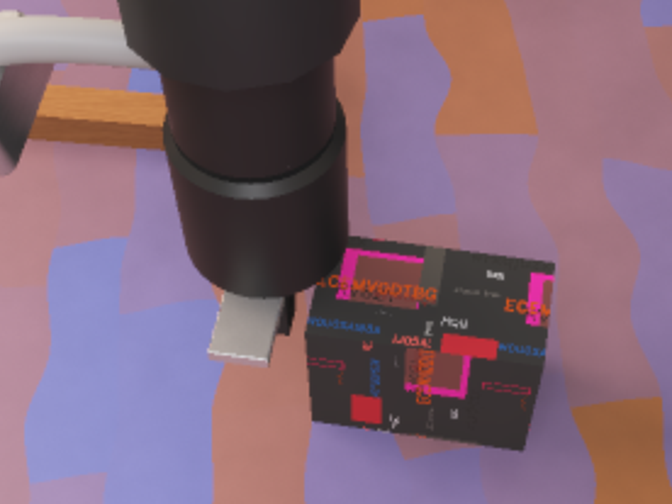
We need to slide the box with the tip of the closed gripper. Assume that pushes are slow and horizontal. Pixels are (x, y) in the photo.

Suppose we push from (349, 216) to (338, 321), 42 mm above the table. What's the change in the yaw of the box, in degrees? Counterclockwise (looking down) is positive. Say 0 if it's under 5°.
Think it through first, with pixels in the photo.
In the photo, it goes mostly down.
The center of mass is at (428, 345). Projected to the push's height, it's at (429, 337).
The push's line passes left of the center of mass.
Pushing down, left of the center of mass, turns it counterclockwise.
Answer: 30
